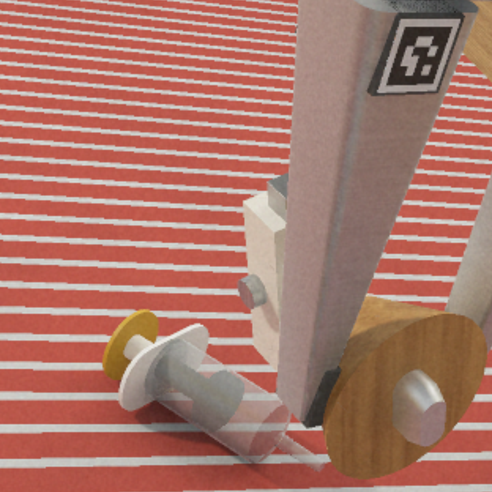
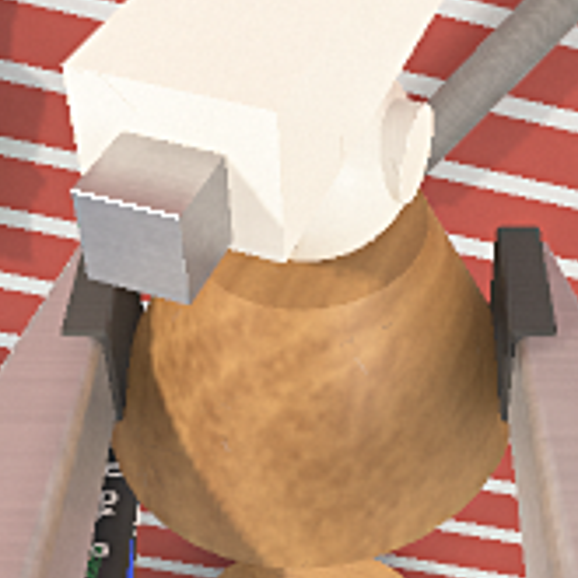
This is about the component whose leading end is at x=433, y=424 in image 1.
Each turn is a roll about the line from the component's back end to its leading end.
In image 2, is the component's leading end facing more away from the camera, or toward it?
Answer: Away

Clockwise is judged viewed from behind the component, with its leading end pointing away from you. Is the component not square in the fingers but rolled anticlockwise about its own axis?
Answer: No
